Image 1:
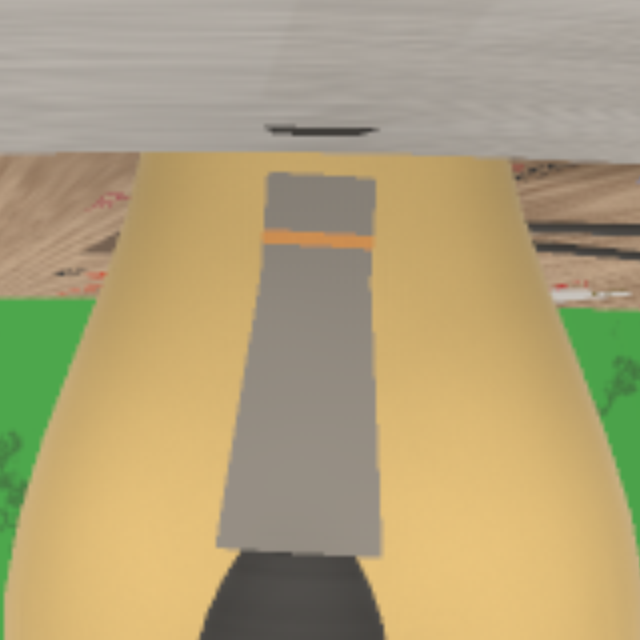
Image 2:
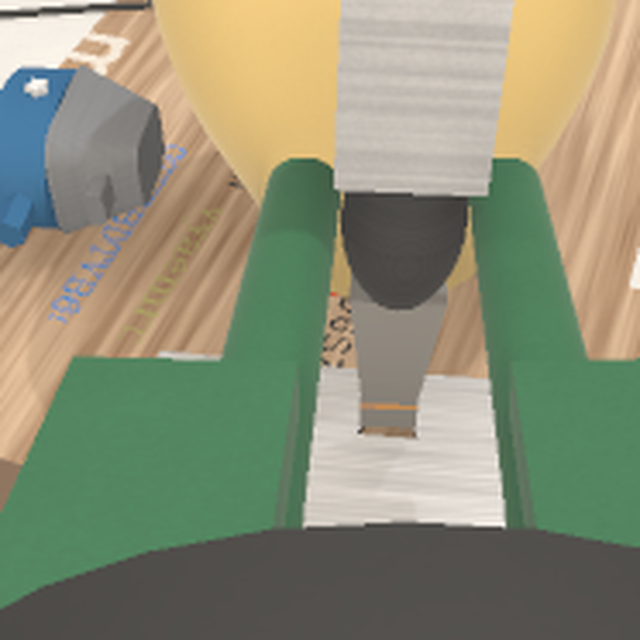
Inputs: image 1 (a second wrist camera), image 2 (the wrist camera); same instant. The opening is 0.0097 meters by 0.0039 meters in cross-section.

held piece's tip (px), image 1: (321, 177)
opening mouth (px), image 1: (319, 131)
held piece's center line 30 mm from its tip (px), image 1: (299, 544)
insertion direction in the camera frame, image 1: [0.00, -0.99, -0.13]
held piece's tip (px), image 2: (387, 419)
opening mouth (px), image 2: (388, 426)
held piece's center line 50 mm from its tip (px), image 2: (407, 183)
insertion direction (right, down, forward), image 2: [0.00, 0.78, 0.63]
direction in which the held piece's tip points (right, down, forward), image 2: [-0.06, 0.77, 0.64]
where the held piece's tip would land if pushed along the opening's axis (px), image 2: (387, 435)
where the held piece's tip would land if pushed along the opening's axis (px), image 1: (321, 128)

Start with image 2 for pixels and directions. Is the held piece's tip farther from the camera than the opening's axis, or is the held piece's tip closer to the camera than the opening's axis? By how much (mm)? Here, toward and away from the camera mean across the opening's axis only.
closer, 1.7 mm

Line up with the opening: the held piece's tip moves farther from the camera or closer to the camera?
farther

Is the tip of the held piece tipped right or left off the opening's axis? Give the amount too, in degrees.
left, 3.5 degrees

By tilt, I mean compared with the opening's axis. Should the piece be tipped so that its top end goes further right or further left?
left

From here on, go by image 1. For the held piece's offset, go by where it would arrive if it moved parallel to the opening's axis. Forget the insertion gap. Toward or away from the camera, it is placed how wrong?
Too much toward the camera
